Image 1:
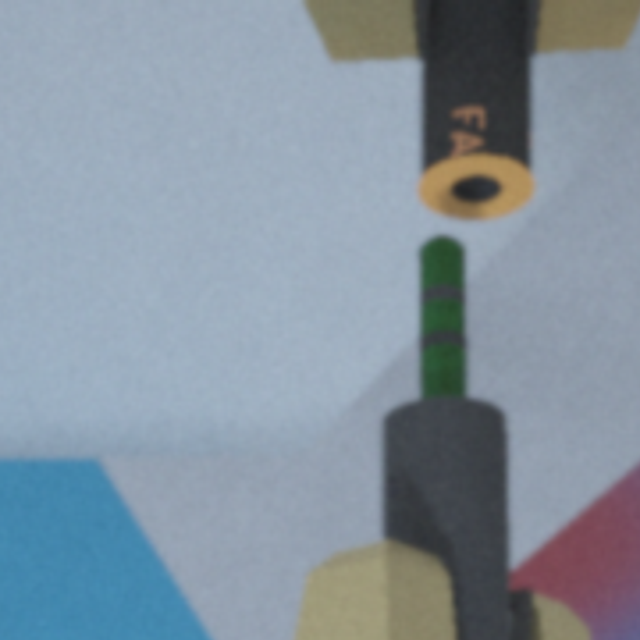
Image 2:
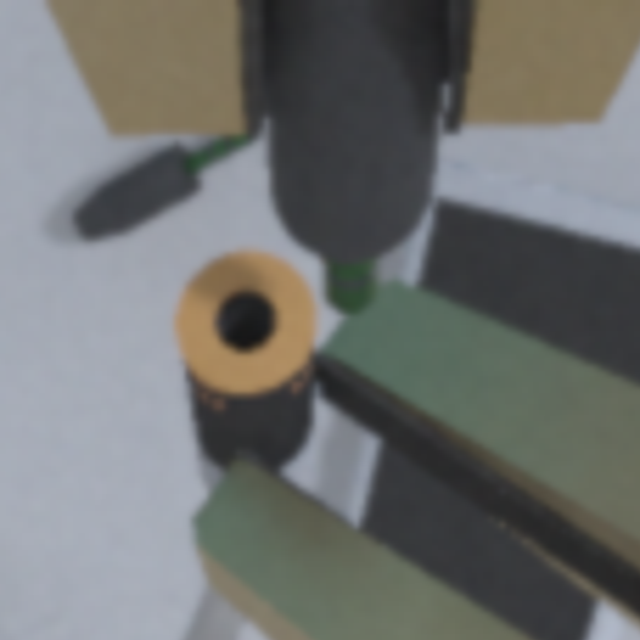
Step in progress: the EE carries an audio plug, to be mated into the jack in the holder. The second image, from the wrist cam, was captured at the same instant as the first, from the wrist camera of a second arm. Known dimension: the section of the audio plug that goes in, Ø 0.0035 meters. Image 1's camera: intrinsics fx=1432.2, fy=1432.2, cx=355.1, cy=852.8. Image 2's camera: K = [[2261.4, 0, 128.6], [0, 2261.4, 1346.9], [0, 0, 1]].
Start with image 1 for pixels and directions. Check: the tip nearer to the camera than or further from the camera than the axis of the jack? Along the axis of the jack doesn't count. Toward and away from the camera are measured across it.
nearer

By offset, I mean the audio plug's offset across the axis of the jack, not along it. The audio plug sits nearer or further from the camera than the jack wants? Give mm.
Nearer, 6.5 mm.

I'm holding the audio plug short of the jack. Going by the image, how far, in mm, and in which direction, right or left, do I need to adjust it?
2.6 mm, right

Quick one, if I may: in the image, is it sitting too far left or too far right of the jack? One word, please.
left

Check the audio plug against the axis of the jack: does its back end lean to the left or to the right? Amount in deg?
right, 1°
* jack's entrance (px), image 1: [476, 188]
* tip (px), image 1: [441, 243]
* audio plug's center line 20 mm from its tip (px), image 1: [445, 501]
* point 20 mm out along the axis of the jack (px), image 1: [474, 430]
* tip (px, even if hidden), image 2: [349, 290]
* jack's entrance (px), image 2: [246, 321]
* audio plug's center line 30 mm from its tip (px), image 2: [355, 18]
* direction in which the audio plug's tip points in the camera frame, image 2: [0.09, -0.02, 1.00]
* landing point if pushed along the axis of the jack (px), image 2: [348, 348]
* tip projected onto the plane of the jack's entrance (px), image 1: [442, 142]
